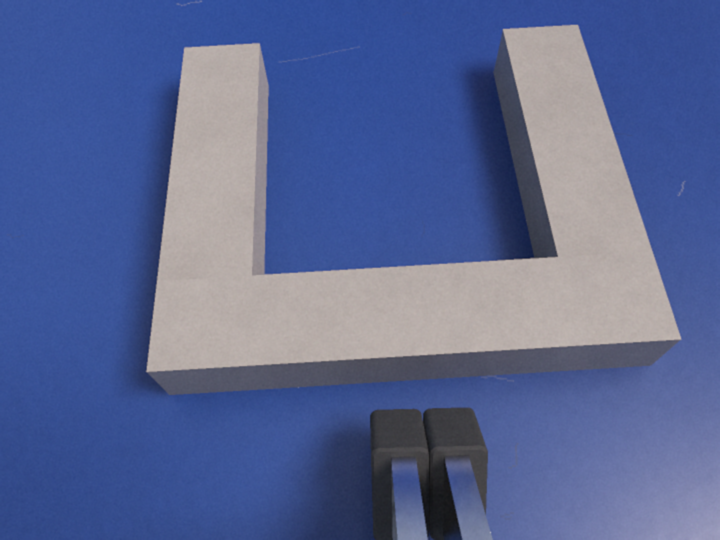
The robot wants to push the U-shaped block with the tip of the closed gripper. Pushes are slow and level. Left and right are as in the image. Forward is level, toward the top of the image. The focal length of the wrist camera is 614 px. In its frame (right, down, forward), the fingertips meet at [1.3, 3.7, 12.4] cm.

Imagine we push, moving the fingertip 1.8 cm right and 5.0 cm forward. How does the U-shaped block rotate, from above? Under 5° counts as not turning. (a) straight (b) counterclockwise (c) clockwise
b
